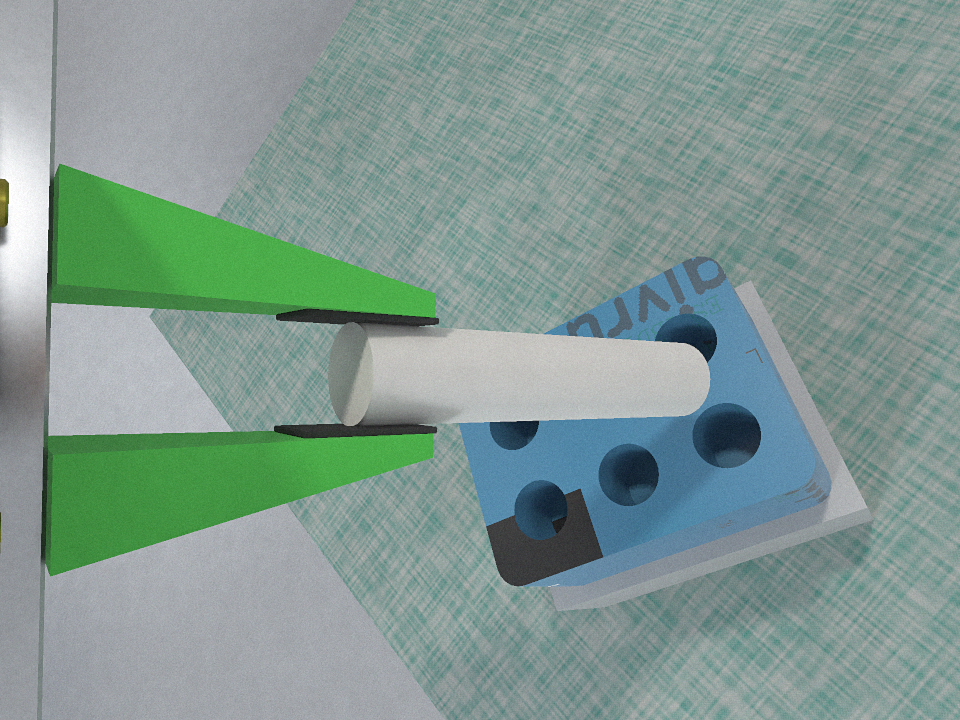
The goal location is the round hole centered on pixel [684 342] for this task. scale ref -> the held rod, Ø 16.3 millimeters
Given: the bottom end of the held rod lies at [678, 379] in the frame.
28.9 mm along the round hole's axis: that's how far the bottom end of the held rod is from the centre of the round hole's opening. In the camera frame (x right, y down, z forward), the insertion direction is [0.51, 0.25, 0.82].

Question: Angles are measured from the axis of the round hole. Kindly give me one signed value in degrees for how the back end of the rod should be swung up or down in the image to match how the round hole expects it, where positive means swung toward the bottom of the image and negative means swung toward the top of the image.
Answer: -9°
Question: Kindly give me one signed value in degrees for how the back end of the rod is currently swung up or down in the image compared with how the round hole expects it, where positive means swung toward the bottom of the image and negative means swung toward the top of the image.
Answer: +9°
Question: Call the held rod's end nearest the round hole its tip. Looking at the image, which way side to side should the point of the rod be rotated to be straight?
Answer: Left
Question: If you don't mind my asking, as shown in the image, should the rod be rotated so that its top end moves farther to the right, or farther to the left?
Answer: Its top end should move 24° farther to the right.
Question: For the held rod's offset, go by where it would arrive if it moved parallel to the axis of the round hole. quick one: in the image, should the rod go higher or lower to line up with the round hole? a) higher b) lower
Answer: a
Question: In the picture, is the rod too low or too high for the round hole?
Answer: It's too low in the picture.
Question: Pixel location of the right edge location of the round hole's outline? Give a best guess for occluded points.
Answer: [716, 337]
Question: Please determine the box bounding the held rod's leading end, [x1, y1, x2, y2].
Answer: [650, 342, 710, 416]
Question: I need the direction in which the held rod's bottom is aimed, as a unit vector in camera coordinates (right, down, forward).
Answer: [0.82, 0.02, 0.58]
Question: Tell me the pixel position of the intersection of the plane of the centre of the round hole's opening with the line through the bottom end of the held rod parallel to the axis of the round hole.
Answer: [709, 406]
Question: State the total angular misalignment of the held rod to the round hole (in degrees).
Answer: 26
